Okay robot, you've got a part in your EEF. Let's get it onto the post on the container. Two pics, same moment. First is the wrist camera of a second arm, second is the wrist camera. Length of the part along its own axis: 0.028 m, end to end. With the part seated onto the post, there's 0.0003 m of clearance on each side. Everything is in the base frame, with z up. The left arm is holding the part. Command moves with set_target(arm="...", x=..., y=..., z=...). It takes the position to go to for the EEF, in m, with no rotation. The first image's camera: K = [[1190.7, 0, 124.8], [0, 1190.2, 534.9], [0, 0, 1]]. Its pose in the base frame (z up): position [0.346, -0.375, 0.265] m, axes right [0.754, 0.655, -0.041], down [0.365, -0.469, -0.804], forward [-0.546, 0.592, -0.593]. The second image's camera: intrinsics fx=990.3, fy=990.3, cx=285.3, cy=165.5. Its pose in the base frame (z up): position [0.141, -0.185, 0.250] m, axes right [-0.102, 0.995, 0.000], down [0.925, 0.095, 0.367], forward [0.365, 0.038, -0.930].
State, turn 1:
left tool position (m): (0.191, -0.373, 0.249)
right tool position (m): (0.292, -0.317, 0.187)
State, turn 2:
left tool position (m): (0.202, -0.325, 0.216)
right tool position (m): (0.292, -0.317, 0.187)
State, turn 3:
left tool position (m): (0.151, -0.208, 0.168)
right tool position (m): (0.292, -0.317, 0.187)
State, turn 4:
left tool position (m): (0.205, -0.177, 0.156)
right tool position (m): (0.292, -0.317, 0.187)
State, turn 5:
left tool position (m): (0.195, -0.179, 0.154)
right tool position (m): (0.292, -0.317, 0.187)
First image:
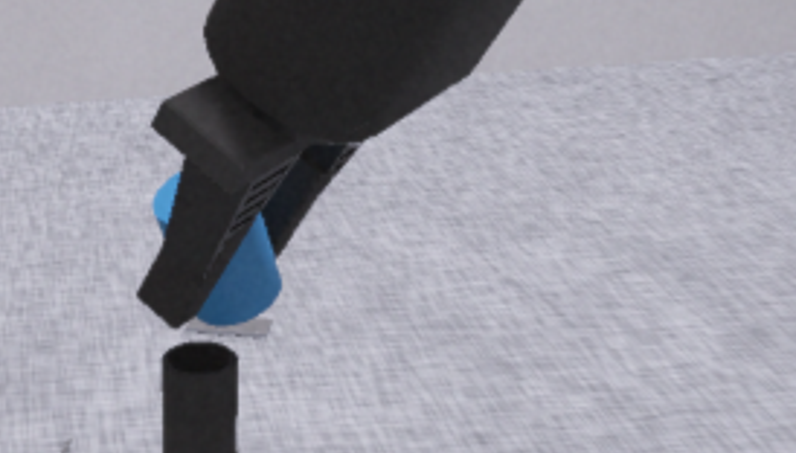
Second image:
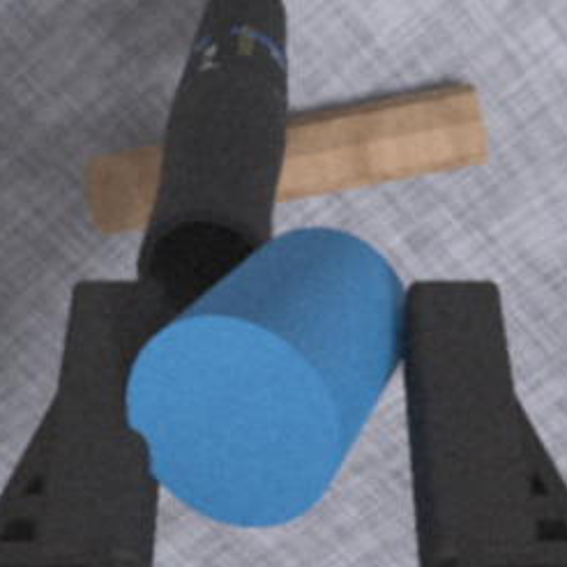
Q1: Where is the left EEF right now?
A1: (0.195, -0.179, 0.154)

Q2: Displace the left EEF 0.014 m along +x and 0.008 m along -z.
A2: set_target(arm="left", x=0.209, y=-0.179, z=0.146)
